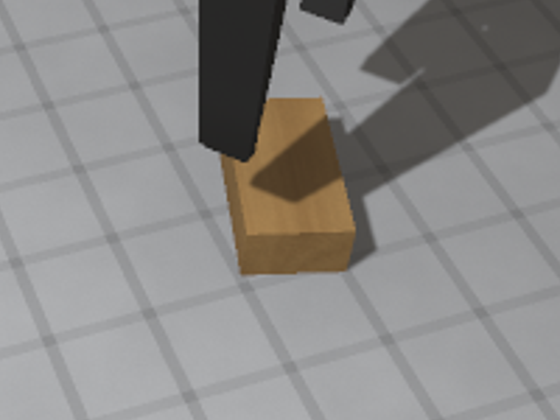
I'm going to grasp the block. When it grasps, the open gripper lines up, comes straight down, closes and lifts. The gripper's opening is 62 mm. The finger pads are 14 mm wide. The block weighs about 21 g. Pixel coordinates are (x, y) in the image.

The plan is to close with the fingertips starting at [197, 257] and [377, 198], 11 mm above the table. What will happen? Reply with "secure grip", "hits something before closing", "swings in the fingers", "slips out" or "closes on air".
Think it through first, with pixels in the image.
Way in: clear.
The fingers overlap it by 8 mm from their tips.
Width at the pads: 37 mm
Once gripped, the pads press on it about 10° from head-on.
Weight: about 21 g
Center of mass: [282, 183], 19 mm horizontally from the middle of where it's gripped
The pads can hold that.
Answer: secure grip
